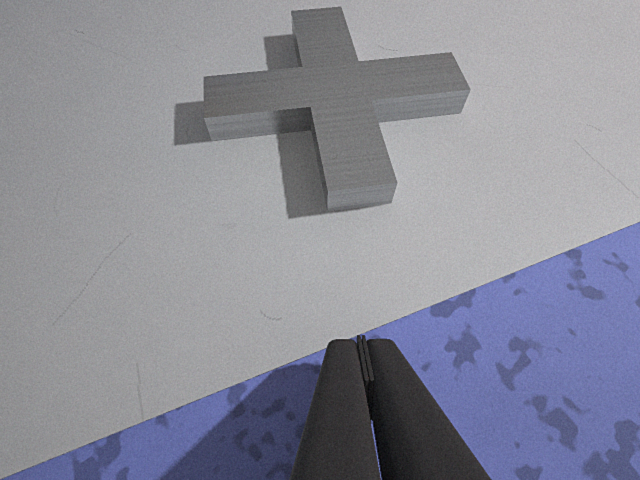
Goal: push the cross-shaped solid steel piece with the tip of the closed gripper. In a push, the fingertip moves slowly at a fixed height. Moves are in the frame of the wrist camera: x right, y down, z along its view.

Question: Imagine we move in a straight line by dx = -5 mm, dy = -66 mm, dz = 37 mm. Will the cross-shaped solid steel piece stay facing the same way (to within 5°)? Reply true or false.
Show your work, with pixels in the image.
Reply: The push goes from [360, 355] to [334, 124].
In the image, it goes mostly up.
The center of mass is at [335, 95].
The push's line passes through the center of mass.
Pushing up, through the center of mass, slides it with almost no turn.
Answer: true
